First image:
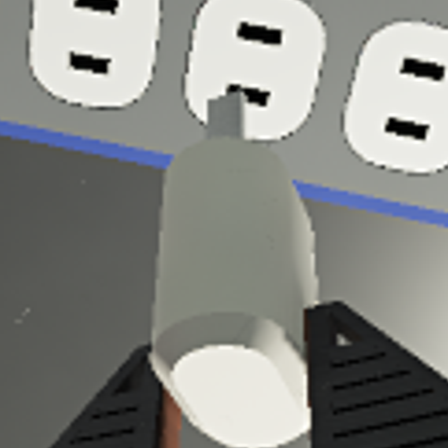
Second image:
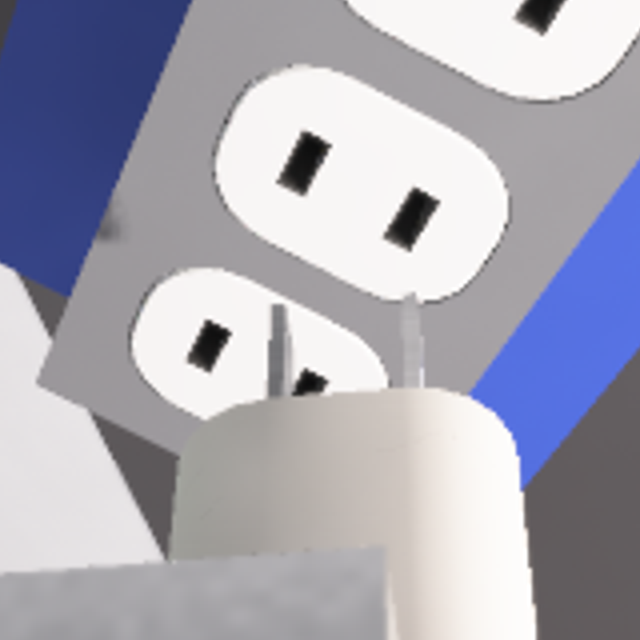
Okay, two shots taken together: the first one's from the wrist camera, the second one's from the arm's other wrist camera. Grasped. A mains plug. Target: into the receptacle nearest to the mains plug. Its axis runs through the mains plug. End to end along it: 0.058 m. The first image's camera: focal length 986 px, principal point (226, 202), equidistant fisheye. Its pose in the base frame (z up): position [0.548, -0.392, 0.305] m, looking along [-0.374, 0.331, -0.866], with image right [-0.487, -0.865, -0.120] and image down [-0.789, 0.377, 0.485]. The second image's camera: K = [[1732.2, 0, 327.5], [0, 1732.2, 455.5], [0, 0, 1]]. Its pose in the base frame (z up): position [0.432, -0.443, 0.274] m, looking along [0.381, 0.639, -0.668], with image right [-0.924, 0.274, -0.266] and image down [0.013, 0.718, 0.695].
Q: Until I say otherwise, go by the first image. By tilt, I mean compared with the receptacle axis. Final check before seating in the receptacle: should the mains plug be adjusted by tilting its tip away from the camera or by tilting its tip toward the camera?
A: It should be adjusted by tilting its tip 12.2° away from the camera.
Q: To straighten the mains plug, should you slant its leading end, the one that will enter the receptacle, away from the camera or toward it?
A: away
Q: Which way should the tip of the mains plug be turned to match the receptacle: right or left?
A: Right
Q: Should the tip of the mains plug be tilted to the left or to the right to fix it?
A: The tip should be tilted to the right.
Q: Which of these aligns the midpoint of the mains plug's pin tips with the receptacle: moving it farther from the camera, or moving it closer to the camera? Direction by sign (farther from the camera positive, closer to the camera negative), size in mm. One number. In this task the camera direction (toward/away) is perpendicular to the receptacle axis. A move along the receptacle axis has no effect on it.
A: -4.0
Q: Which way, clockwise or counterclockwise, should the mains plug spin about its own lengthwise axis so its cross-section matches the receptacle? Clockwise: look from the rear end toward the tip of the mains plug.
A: clockwise
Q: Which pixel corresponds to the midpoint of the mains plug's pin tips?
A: (239, 124)
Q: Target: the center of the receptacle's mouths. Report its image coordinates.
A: (253, 65)
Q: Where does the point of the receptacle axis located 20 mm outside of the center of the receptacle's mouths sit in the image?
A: (242, 106)
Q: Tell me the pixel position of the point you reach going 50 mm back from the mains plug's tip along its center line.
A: (240, 352)
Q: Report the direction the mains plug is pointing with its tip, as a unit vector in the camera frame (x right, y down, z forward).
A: [0.01, -0.68, 0.73]
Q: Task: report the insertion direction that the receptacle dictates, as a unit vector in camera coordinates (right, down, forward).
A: [0.12, -0.48, 0.87]
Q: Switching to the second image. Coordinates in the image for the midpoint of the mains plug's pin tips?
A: (346, 321)
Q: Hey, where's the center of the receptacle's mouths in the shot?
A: (357, 192)
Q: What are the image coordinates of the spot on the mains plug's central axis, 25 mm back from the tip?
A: (347, 500)
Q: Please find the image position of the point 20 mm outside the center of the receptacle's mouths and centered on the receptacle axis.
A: (305, 314)
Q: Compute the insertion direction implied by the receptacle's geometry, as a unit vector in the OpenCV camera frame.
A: [0.27, -0.70, 0.67]
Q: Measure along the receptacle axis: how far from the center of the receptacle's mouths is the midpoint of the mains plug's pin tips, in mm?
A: 18.3 mm
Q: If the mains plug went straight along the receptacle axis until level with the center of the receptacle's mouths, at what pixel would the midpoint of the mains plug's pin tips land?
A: (391, 209)
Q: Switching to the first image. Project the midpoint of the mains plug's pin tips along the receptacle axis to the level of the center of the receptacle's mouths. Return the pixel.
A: (249, 84)
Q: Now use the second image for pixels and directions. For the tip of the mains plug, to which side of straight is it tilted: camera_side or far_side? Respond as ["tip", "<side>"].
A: ["tip", "far_side"]
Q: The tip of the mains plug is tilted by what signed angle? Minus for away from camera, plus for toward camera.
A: -7.4°
